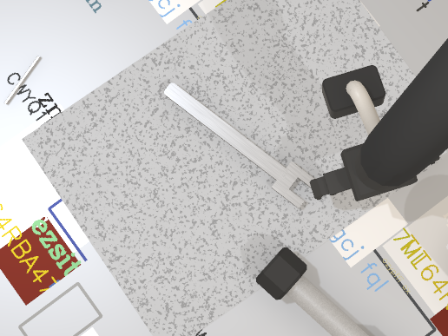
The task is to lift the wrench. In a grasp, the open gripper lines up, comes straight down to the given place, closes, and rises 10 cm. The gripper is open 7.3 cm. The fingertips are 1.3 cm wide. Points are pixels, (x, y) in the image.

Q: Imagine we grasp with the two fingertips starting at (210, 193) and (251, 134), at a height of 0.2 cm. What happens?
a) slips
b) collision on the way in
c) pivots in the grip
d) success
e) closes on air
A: d
